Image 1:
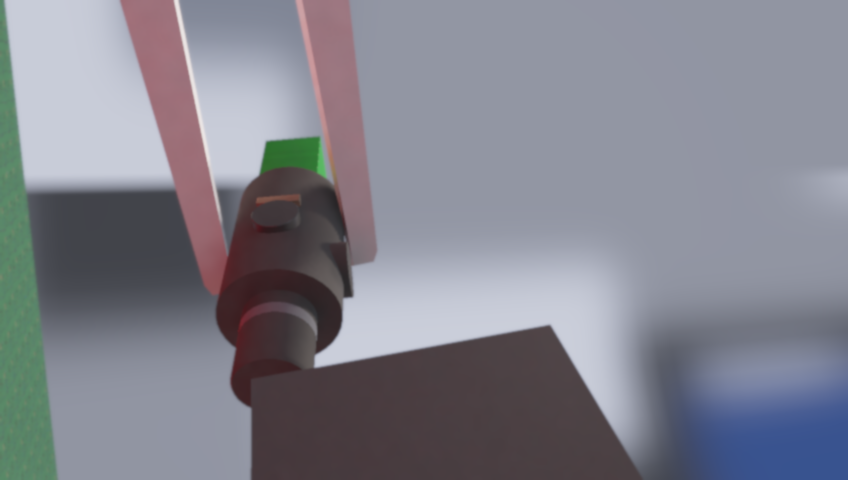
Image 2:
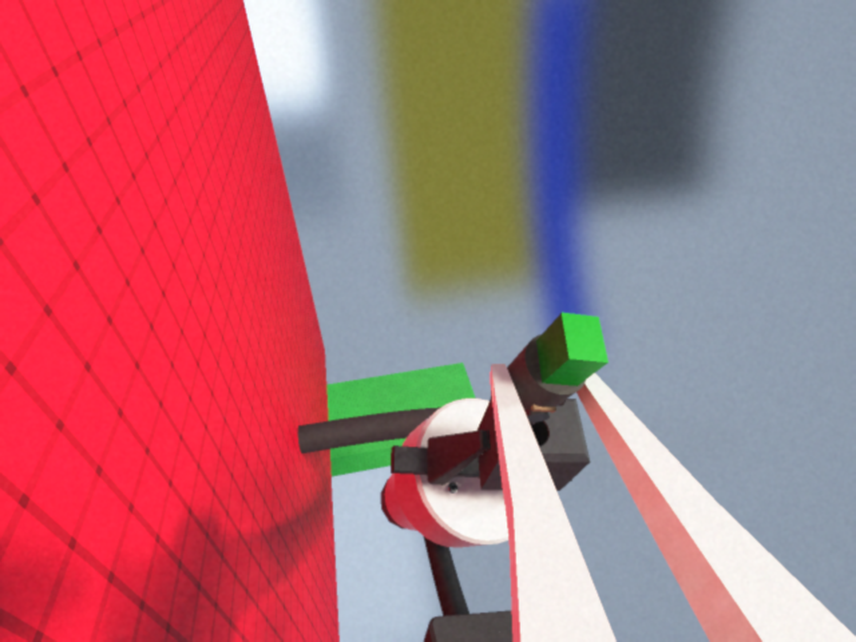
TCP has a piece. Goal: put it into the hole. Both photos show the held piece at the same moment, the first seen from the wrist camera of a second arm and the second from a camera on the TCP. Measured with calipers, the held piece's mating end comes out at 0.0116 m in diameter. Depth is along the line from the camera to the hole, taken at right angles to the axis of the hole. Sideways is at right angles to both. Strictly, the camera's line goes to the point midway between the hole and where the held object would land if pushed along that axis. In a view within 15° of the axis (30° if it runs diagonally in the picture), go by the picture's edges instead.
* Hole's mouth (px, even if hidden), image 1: (378, 414)
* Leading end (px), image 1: (271, 386)
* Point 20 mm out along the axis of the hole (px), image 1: (359, 322)
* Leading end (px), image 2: (503, 412)
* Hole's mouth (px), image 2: (531, 430)
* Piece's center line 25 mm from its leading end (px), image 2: (530, 386)
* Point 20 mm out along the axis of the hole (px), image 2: (546, 407)
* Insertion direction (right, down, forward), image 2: [-0.09, 0.58, 0.81]
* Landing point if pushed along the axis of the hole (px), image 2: (496, 424)
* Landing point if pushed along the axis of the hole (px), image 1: (273, 446)
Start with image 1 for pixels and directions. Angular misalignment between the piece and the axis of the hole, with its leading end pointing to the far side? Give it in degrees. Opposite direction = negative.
6
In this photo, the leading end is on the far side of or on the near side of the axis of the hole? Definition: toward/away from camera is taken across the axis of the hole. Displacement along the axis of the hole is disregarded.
Far side
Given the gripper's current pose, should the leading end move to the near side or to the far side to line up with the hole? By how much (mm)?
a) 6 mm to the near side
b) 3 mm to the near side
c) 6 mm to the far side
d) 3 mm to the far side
b
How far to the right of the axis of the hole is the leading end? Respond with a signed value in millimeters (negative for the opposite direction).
-14
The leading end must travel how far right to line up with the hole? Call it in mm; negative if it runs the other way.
14
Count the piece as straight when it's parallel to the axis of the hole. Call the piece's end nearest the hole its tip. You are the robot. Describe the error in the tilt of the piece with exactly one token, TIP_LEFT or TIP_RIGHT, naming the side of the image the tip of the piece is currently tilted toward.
TIP_LEFT
